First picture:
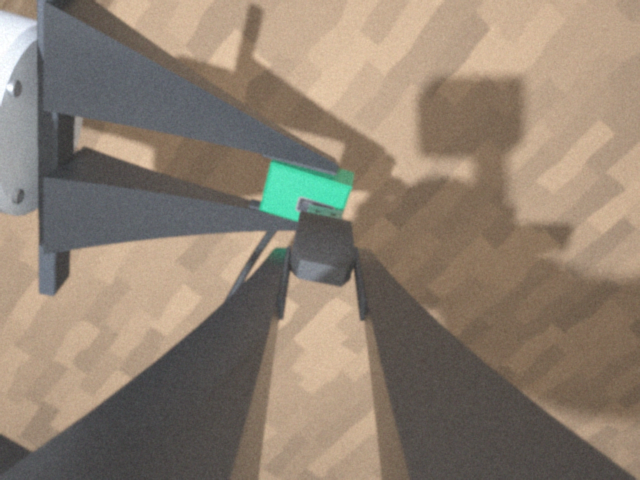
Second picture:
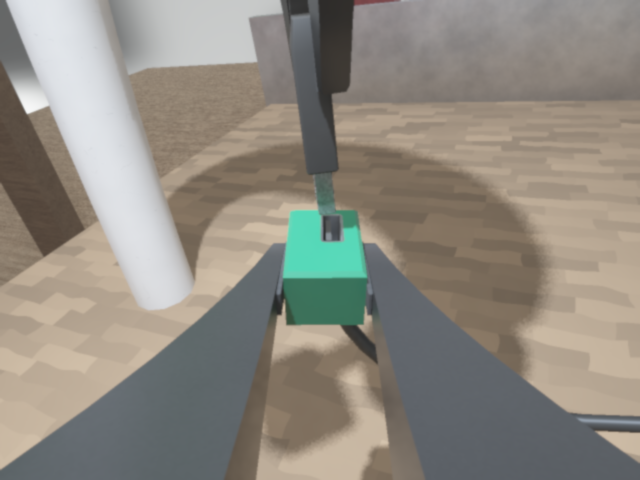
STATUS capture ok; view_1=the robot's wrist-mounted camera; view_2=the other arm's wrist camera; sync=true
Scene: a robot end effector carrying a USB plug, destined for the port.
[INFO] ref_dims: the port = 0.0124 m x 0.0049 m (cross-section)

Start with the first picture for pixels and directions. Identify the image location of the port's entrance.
[315, 208]
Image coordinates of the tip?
[324, 213]
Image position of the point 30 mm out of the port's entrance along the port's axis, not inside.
[303, 249]
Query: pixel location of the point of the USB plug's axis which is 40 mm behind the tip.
[321, 264]
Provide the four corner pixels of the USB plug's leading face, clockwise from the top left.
[308, 204], [342, 211], [339, 223], [306, 216]
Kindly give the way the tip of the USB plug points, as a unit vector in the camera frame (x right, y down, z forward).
[0.02, -0.37, 0.93]
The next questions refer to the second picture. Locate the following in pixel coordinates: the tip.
[325, 203]
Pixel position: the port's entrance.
[331, 227]
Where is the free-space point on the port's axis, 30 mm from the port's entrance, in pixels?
[333, 117]
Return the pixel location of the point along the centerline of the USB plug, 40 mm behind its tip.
[306, 41]
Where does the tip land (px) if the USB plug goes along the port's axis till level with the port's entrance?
[325, 220]
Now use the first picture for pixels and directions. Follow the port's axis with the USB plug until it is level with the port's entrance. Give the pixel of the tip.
[325, 207]
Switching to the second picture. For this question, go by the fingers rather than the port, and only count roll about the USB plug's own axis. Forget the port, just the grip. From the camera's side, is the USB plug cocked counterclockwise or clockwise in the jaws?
clockwise
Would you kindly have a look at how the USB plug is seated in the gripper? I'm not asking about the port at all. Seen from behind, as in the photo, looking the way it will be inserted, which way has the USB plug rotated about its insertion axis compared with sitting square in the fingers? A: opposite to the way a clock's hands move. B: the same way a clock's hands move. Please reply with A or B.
B
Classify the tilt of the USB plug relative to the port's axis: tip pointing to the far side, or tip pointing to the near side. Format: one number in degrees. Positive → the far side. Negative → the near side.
-3
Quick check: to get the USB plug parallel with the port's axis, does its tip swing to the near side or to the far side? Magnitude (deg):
Far side, 3 degrees
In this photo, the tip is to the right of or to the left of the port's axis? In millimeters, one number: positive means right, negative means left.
-1.8
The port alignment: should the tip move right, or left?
Right
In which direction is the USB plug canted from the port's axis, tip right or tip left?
Right
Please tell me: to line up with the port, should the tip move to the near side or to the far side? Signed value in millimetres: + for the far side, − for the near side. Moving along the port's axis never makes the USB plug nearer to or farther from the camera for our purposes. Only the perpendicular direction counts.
-3.5
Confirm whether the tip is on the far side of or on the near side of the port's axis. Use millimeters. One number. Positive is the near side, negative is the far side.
-3.5
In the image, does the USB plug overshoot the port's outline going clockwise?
No.
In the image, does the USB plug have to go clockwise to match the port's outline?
Yes.
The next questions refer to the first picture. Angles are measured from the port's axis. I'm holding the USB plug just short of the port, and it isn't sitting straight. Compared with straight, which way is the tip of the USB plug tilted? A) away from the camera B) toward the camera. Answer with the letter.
A
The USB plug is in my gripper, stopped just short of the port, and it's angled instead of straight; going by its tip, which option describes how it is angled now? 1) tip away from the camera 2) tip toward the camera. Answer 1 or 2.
1
